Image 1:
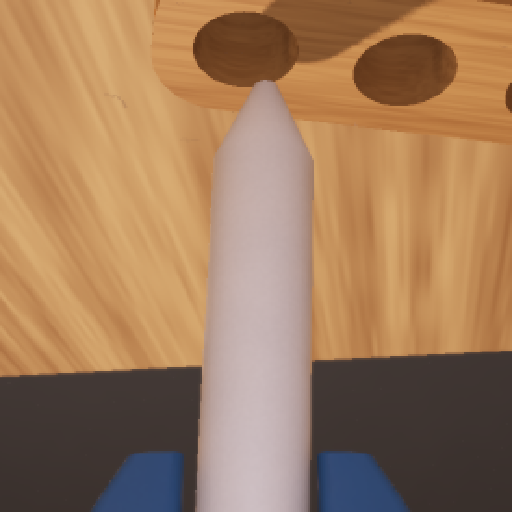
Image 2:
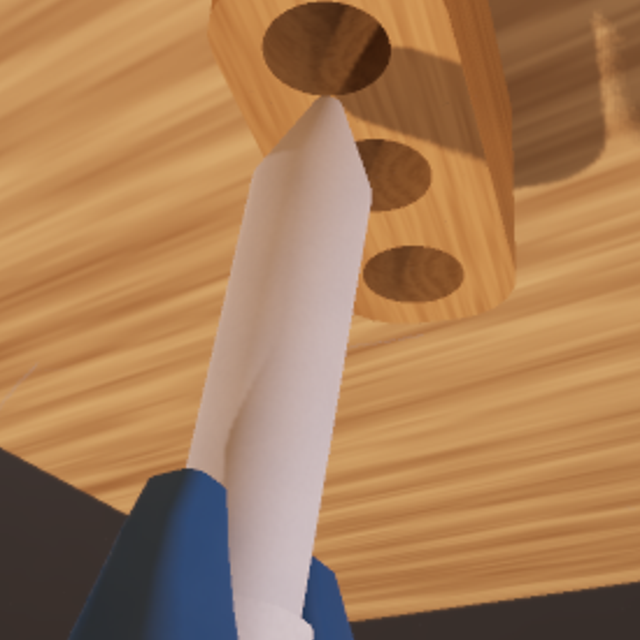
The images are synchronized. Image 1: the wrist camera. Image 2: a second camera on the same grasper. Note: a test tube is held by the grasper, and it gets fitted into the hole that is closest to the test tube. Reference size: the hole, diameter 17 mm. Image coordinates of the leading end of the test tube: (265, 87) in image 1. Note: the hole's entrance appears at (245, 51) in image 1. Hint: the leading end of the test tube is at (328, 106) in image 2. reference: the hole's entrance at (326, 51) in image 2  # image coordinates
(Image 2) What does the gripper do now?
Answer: Swing the test tube's tail end 5.4° to the right, pivoting on its tip. Shift the test tube 0.8 mm to the left and 3.3 mm toward the viewer. Then push it straight in.
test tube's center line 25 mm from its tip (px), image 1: (261, 229)
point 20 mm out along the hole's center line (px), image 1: (243, 153)
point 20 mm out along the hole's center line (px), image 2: (316, 169)
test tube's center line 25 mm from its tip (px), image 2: (296, 263)
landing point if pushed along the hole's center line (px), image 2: (330, 69)
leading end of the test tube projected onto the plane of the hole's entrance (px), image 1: (266, 55)

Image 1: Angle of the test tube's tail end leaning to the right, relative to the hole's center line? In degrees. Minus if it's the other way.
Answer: -0.9

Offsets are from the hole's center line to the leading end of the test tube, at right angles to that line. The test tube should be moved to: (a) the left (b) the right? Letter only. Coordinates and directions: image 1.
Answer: a

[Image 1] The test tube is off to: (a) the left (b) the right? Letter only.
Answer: b
